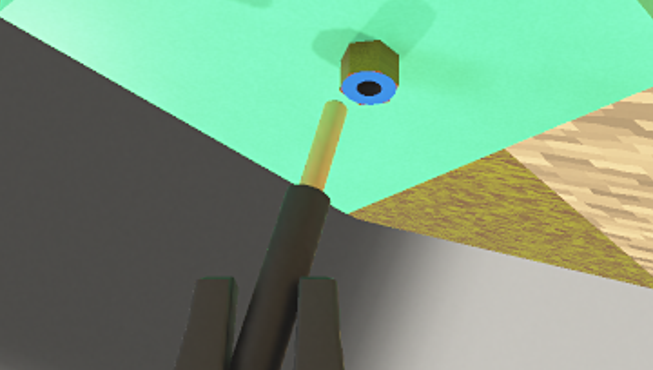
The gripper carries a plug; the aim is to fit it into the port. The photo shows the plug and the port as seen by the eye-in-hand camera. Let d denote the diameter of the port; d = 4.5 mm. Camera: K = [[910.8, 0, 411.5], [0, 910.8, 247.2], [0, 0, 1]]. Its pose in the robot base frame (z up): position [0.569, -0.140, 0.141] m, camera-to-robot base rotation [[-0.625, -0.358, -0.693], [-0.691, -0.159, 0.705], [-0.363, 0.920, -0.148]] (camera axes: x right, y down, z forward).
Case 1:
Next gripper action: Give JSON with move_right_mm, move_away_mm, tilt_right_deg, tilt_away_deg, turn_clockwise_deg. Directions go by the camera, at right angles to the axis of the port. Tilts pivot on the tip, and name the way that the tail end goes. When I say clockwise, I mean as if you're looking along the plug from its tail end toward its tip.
{"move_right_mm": 5.4, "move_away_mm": 6.8, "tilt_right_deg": 12, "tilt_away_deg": -1, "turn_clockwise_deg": 0}
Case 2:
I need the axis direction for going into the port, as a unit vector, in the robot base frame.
[0.00, 0.46, -0.89]
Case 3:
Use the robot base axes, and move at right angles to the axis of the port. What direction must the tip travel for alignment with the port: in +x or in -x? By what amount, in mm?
-x, 8.6 mm
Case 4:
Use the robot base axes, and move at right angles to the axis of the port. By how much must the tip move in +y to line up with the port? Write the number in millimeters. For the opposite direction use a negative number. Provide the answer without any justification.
0.6
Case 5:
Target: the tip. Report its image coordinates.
(337, 105)
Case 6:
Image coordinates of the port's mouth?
(369, 88)
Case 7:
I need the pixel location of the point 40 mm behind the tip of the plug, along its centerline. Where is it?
(269, 323)
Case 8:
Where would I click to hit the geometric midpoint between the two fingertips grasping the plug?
(268, 282)
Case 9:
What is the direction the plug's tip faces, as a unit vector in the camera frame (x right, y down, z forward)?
[0.21, -0.87, 0.45]
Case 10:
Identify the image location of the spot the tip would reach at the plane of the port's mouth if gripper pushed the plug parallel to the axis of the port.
(339, 62)
